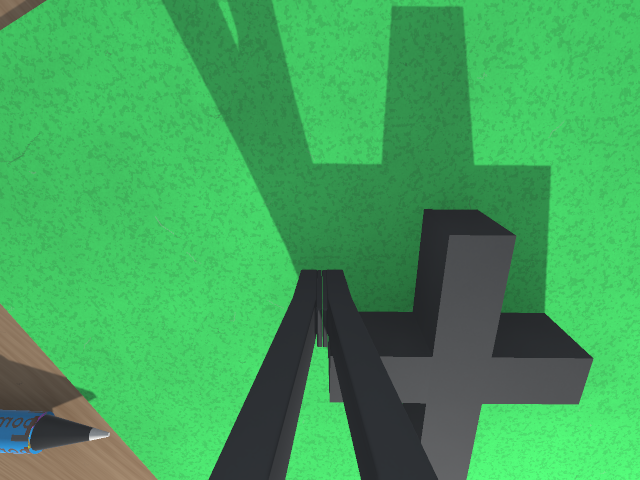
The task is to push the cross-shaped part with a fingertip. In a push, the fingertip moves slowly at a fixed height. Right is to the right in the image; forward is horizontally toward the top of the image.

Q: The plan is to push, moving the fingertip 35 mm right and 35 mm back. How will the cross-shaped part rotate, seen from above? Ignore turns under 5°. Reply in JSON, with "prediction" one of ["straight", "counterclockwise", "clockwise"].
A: {"prediction": "counterclockwise"}

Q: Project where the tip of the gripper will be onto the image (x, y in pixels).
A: (401, 357)

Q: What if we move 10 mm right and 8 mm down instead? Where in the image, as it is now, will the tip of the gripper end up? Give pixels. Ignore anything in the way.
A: (345, 278)
